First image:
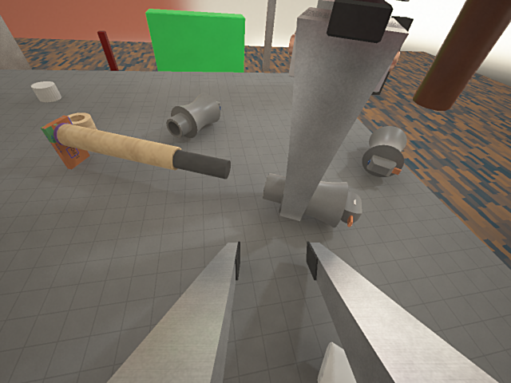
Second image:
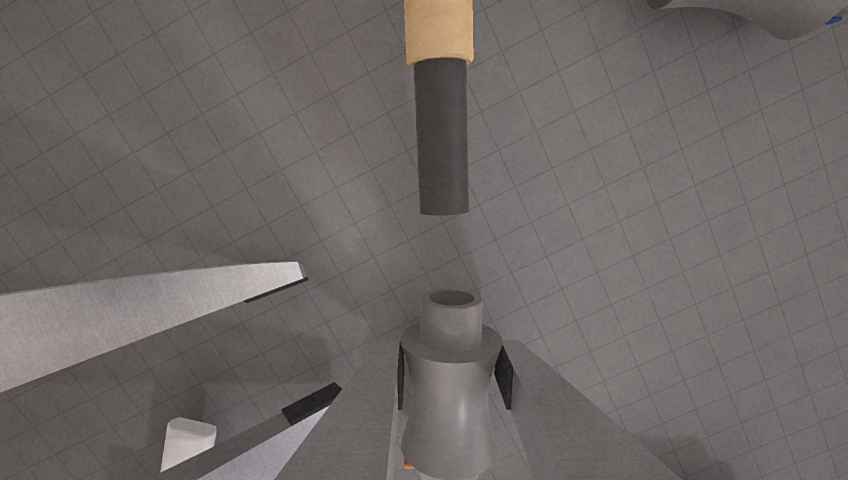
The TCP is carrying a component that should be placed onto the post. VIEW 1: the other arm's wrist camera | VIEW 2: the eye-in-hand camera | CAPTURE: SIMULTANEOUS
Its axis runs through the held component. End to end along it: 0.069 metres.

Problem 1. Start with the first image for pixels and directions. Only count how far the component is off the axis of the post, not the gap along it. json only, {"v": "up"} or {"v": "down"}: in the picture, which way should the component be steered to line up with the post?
{"v": "up"}
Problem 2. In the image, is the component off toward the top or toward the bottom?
Bottom
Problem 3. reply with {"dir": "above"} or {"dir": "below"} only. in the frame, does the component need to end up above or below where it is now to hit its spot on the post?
{"dir": "above"}
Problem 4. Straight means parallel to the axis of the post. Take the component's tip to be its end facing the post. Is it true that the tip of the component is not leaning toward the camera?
Yes
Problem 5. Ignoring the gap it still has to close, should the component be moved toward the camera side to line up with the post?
Yes
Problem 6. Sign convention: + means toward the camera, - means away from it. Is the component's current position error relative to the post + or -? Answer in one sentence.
The error is -.
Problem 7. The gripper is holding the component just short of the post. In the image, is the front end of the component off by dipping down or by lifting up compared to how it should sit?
up
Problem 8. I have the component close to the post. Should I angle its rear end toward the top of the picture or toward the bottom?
Top
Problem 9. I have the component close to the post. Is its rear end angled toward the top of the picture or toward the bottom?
Bottom
